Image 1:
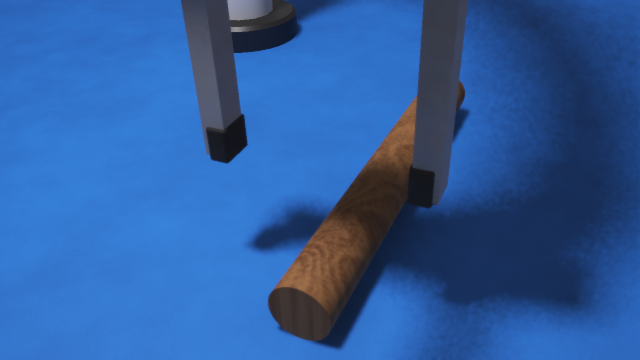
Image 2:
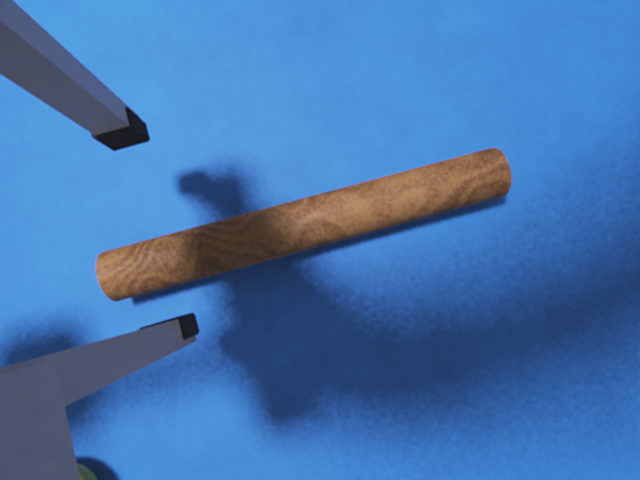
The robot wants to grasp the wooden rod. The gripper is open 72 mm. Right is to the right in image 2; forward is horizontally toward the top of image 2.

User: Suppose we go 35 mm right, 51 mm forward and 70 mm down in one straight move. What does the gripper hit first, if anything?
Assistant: The wooden rod
